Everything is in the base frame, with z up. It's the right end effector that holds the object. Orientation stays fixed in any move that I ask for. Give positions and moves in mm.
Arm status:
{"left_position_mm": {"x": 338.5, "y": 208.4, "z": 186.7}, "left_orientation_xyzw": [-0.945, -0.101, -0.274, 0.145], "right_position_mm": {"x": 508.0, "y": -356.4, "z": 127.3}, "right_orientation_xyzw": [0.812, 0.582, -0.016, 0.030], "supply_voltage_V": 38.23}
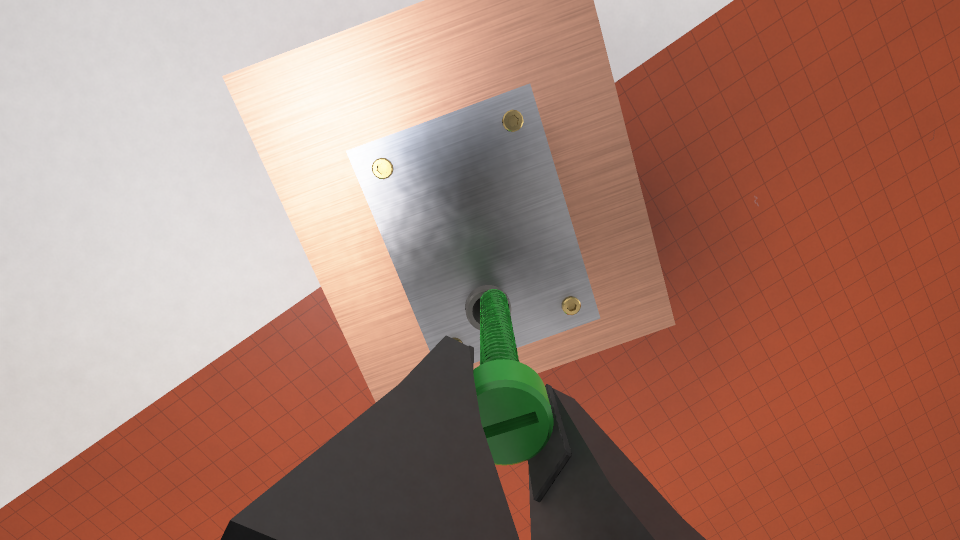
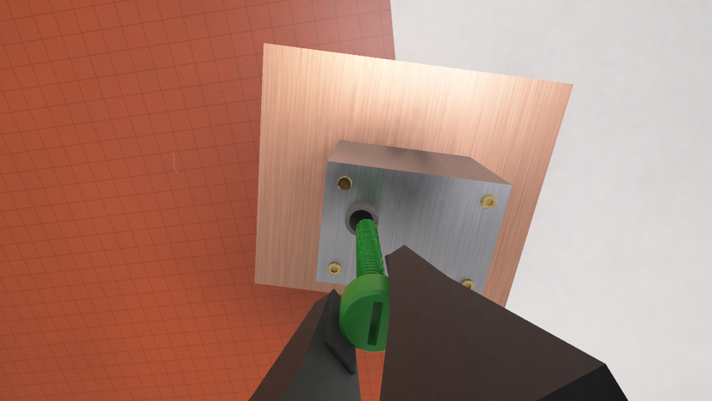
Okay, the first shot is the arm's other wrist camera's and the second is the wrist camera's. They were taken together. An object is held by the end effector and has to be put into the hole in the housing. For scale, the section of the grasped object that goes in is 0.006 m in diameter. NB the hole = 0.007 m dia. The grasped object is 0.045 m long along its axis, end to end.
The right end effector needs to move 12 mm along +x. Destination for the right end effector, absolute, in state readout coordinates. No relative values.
{"x": 520.0, "y": -356.4, "z": 127.3}
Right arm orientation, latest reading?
[0.812, 0.582, -0.016, 0.030]
